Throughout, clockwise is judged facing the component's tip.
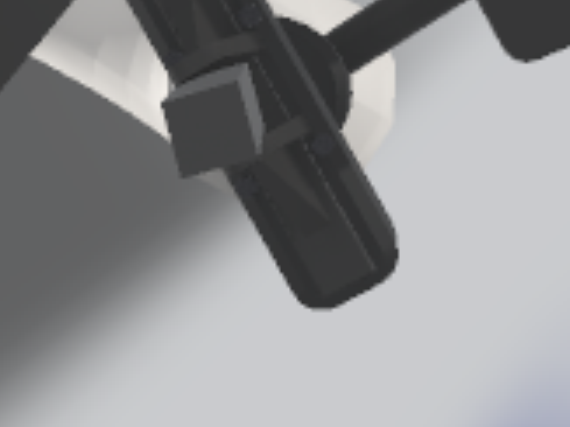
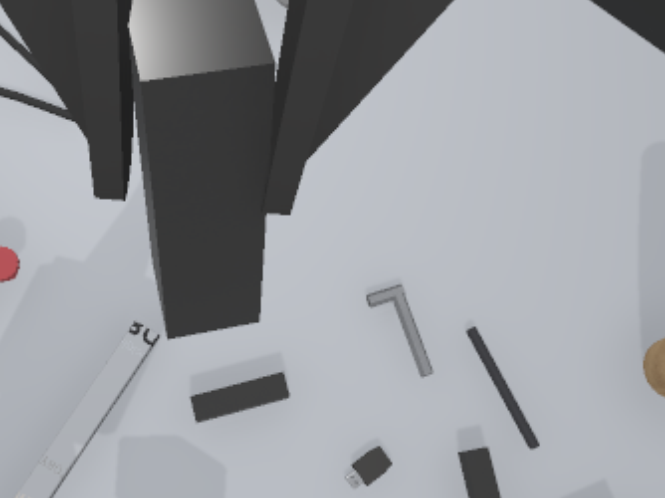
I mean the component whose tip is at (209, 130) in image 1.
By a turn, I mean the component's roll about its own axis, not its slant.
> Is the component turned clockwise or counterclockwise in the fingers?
Clockwise
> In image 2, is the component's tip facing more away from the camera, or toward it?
Away
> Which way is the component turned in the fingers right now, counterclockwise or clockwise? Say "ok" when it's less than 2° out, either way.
Clockwise
